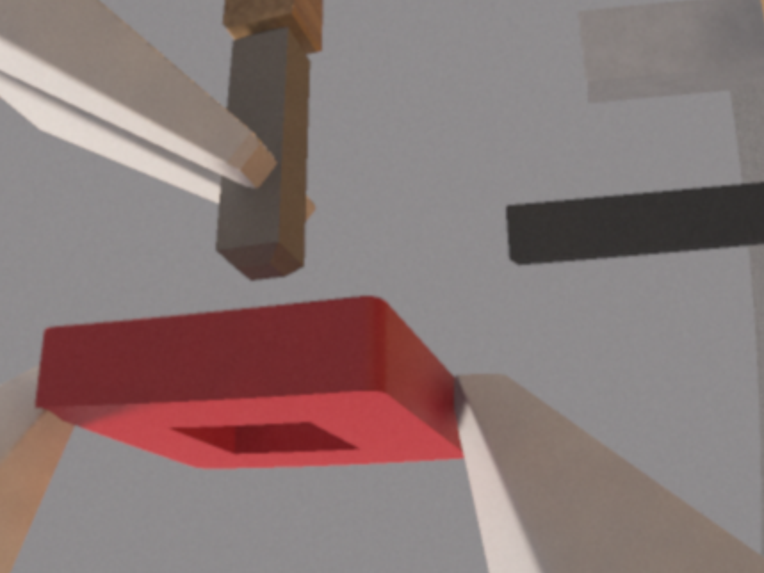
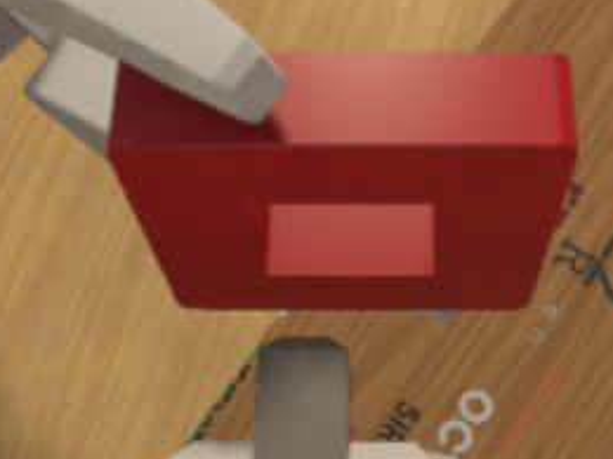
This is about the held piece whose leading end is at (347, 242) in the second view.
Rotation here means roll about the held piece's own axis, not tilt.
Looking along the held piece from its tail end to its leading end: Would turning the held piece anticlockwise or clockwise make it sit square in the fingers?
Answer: Clockwise
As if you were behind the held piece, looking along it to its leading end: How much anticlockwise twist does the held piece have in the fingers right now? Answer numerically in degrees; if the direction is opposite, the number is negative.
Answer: 20
